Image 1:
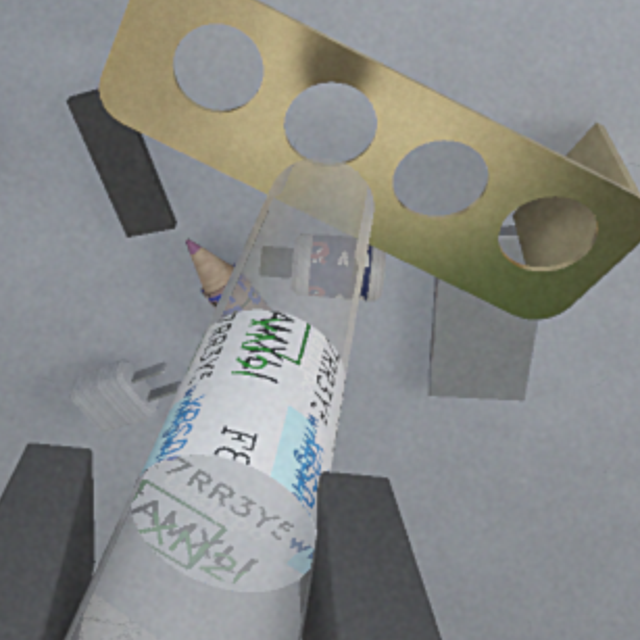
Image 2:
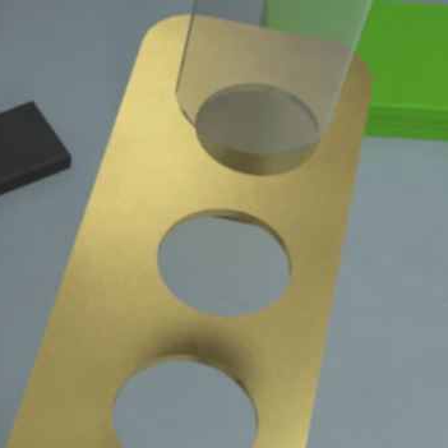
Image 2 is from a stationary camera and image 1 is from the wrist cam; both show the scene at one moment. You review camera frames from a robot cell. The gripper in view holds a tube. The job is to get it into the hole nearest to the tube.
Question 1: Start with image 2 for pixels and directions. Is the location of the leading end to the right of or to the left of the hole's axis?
left
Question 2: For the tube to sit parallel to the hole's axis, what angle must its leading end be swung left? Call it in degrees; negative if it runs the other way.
-3
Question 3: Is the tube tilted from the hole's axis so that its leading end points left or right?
left
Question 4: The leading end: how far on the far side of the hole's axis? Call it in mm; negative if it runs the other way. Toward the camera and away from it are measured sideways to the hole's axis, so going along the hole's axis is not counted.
-0.4
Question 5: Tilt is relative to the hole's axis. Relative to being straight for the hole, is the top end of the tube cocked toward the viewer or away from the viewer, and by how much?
Away from the viewer, 6°
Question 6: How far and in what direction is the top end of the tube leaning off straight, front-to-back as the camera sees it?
6° away from the camera
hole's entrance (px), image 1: x=329, y=126
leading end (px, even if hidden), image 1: x=320, y=205
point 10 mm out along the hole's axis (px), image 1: x=327, y=143
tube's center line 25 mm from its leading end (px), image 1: x=304, y=258
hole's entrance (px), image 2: x=224, y=260
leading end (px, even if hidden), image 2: x=251, y=105
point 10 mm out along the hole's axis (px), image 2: x=231, y=226
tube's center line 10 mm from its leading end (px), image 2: x=266, y=51
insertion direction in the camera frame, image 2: [-0.02, 0.52, 0.86]
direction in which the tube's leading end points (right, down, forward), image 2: [-0.10, 0.59, 0.80]
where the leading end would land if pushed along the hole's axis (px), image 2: x=219, y=261
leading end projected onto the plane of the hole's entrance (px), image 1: x=329, y=129
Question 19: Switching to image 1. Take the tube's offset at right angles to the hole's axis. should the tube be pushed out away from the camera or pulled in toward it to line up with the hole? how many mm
pulled in toward the camera, 0.9 mm
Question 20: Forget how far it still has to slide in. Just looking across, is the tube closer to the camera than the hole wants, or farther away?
farther away
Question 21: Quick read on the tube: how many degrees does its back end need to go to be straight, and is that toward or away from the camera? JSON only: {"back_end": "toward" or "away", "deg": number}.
{"back_end": "away", "deg": 6}
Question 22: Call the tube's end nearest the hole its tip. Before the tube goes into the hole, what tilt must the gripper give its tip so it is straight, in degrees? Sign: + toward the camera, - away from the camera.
+6°
